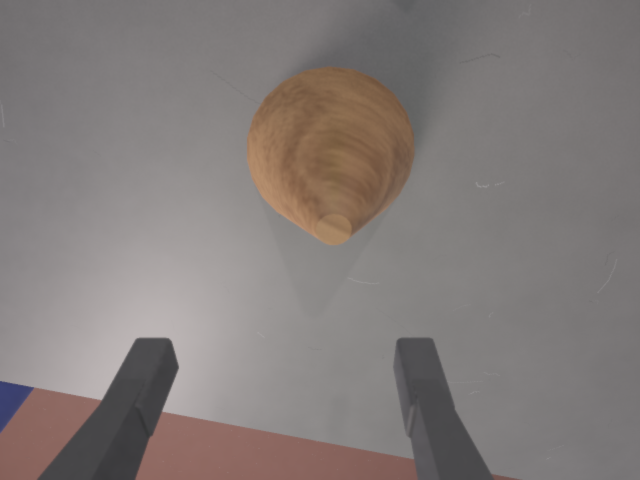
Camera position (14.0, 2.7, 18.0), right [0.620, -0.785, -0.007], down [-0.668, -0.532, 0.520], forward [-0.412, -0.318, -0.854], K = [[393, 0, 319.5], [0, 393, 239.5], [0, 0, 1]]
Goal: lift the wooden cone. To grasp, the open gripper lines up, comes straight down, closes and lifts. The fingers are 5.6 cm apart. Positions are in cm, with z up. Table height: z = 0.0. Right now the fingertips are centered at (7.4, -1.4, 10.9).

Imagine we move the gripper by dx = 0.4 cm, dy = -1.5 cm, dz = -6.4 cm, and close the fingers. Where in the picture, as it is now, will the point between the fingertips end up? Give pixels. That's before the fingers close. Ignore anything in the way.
(334, 244)

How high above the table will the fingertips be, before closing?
4.5 cm

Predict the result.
A finger catches its edge, and pushes it aside.
